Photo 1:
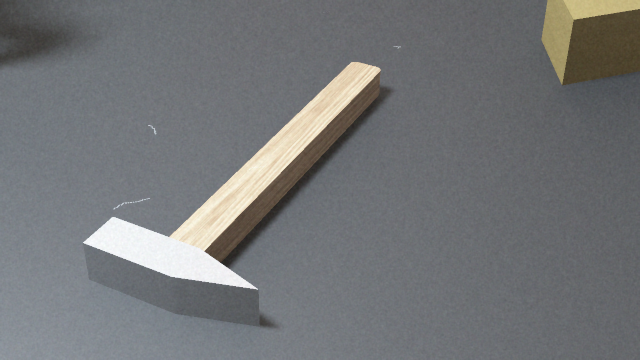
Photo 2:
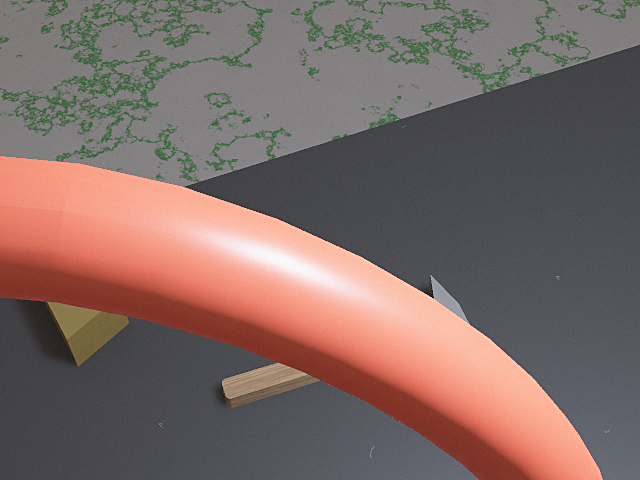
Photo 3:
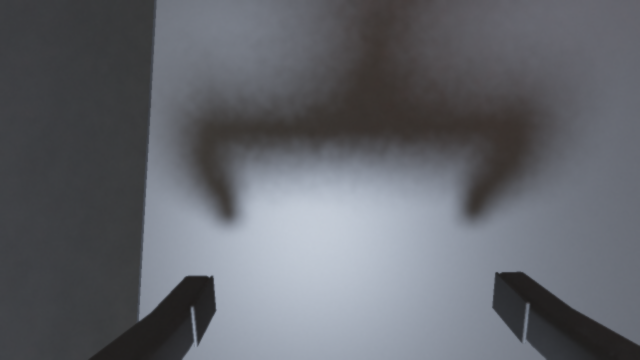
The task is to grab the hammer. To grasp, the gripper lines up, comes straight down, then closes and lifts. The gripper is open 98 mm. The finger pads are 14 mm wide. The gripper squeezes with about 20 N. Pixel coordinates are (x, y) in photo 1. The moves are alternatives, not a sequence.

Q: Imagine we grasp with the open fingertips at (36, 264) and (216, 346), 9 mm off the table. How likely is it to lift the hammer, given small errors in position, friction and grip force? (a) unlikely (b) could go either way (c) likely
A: a

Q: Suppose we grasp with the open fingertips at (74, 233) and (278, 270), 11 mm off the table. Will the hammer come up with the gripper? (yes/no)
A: yes

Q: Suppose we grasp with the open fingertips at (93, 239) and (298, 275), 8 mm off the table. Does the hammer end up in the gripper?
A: Yes.
